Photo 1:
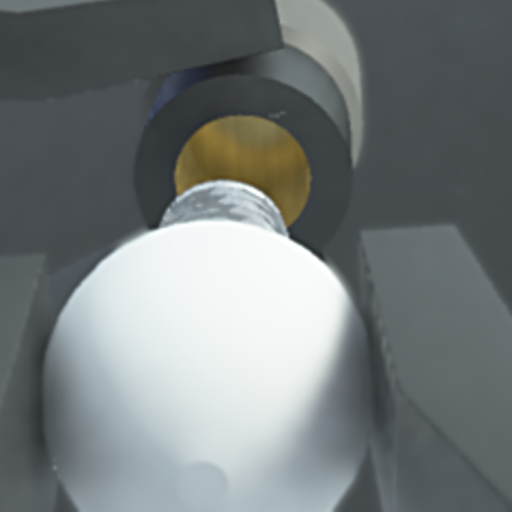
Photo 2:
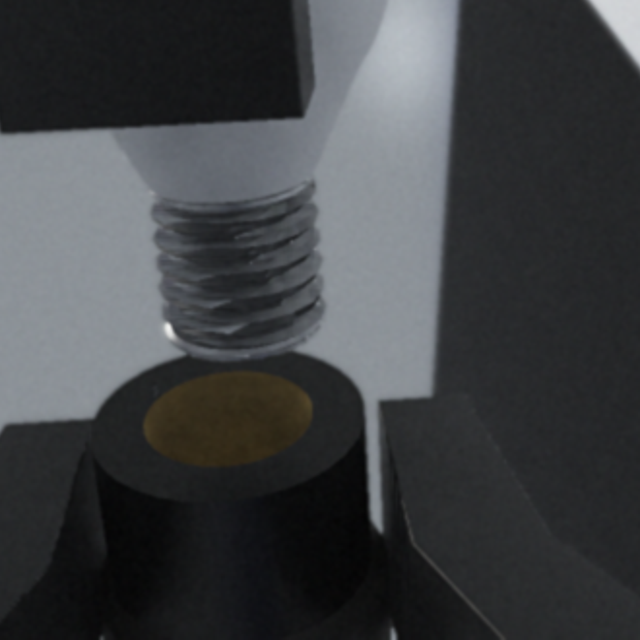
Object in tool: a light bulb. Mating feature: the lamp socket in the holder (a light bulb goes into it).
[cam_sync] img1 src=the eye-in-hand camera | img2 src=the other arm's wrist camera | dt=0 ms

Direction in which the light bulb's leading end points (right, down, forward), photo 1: [-0.03, -0.24, 0.97]
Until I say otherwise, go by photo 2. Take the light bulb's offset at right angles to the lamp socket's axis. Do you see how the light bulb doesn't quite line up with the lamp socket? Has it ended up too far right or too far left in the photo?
It's ended up too far right.
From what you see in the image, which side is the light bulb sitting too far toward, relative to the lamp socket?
The right
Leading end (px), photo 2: [246, 326]
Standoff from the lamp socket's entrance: 10.0 mm
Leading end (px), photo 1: [222, 239]
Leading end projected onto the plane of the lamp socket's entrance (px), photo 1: [229, 201]
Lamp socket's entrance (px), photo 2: [228, 416]
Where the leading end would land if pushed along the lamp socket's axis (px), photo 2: [255, 426]
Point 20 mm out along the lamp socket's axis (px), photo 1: [230, 257]
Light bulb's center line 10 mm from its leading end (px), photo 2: [235, 217]
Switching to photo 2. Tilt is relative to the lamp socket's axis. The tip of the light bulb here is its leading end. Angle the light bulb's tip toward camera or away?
away
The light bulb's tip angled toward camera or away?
toward
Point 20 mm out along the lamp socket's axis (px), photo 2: [208, 212]
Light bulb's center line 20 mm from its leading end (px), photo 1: [215, 328]
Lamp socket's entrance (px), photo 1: [242, 179]
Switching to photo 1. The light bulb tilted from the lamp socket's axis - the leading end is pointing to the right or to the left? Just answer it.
Left
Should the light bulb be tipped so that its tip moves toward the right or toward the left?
Its tip should move toward the right.
